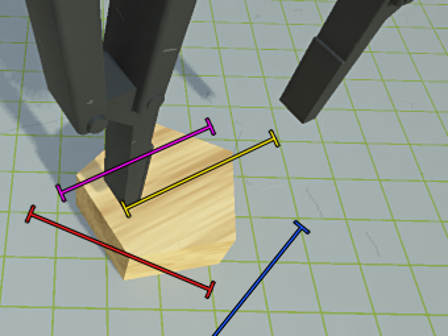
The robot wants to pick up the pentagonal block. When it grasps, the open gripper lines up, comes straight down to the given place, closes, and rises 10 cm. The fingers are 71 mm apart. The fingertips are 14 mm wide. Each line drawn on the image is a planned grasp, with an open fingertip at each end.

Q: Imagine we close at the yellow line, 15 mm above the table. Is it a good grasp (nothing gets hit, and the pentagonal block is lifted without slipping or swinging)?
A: No.
